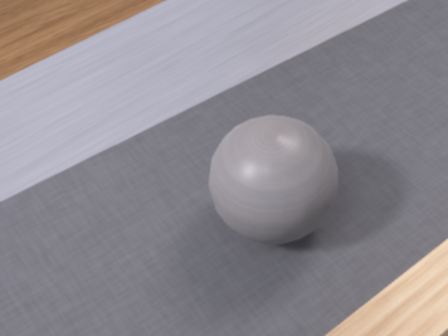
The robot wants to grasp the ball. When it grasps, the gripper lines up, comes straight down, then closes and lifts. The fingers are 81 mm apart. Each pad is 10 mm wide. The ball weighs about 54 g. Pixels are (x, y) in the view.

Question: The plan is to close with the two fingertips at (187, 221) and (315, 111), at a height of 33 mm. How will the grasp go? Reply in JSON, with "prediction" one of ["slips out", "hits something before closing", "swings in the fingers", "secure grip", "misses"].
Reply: {"prediction": "secure grip"}
